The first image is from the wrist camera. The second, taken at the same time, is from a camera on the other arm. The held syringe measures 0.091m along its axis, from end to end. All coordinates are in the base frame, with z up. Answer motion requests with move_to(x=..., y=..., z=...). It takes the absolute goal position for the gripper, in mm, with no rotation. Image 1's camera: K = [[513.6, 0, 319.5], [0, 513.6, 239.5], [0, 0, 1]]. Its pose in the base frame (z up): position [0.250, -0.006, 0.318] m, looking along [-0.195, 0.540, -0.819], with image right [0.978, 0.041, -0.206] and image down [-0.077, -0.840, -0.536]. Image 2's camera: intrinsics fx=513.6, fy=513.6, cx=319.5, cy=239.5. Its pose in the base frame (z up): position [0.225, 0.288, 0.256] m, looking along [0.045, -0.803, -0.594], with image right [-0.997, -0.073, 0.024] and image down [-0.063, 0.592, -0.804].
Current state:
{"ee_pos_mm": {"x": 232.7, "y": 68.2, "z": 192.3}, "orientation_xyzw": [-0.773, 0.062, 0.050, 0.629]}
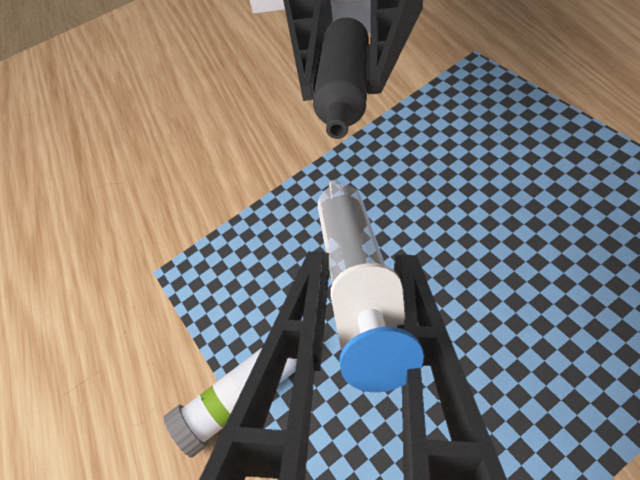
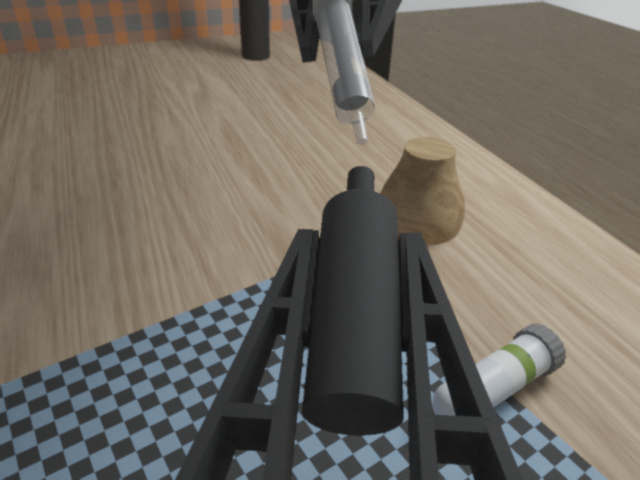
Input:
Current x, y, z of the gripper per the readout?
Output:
{"x": 232.7, "y": 68.2, "z": 192.3}
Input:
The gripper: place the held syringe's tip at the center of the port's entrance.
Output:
move_to(x=233.0, y=95.0, z=193.1)
